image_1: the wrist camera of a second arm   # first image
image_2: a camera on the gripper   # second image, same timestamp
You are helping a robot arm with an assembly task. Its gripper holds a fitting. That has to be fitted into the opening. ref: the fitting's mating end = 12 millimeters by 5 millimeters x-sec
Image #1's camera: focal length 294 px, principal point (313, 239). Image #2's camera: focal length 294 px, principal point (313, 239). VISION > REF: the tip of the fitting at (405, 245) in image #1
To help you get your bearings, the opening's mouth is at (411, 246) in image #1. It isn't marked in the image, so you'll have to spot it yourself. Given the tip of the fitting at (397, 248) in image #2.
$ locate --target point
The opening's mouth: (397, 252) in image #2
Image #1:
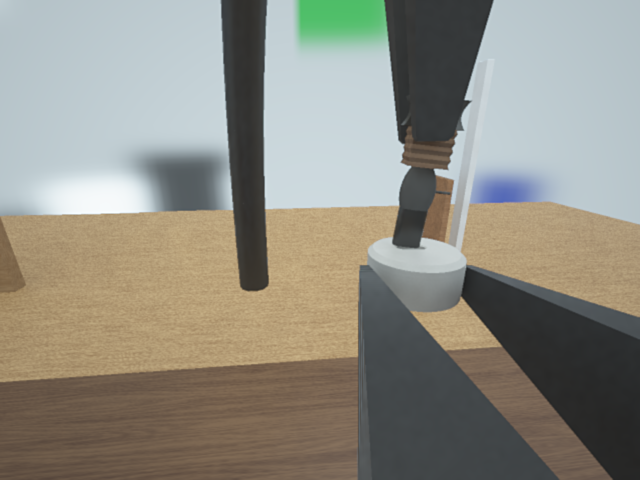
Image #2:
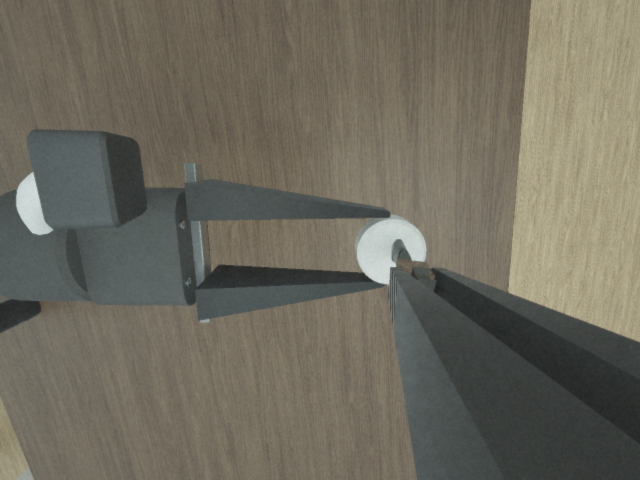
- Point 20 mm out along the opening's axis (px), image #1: (416, 201)
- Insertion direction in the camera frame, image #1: [0.00, 0.95, 0.31]
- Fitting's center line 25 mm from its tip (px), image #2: (405, 267)
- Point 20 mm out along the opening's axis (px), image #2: (405, 263)
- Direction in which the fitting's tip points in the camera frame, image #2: [0.10, -0.35, 0.93]
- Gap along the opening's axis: 0.8 mm
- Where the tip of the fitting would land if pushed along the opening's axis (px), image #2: (397, 247)
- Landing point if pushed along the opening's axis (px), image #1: (405, 247)

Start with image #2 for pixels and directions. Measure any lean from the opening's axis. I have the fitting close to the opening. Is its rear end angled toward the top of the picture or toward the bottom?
Bottom

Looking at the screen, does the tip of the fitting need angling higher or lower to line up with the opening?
Lower

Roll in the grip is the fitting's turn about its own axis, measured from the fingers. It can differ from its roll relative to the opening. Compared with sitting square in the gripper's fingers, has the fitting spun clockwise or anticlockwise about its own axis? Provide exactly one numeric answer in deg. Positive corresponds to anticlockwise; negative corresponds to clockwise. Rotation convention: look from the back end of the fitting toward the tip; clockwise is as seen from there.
-3.6

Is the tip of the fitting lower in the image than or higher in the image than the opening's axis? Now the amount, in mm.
Higher, 2.6 mm

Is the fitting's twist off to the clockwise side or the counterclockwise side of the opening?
clockwise

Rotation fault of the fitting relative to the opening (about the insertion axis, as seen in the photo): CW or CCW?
CW

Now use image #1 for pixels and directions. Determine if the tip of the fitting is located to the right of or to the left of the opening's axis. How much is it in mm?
Left, 2.4 mm

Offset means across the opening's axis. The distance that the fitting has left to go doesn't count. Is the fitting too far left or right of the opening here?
left
